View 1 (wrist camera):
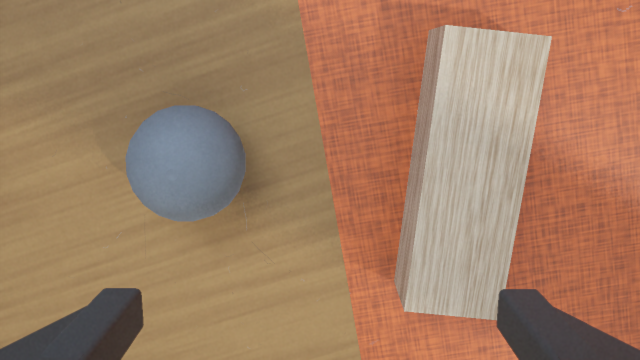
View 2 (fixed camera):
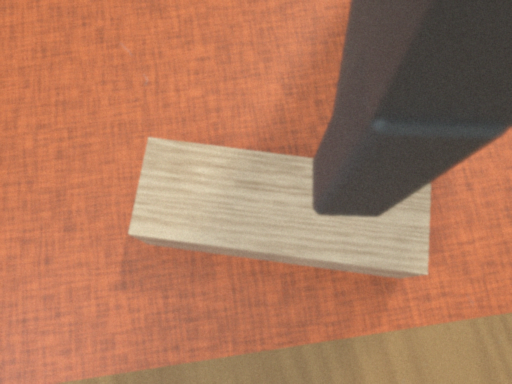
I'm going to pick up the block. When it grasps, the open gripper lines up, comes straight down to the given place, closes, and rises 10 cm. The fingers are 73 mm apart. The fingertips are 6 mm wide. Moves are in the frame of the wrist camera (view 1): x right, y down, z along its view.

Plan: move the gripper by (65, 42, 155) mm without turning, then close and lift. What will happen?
The fingers miss it, and close on air.
